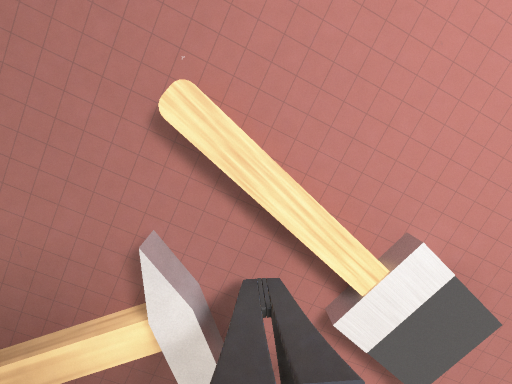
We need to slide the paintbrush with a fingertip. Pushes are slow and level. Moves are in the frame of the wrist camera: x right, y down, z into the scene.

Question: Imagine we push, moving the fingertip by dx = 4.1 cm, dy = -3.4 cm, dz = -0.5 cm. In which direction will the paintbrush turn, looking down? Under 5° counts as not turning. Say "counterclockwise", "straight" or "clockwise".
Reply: clockwise
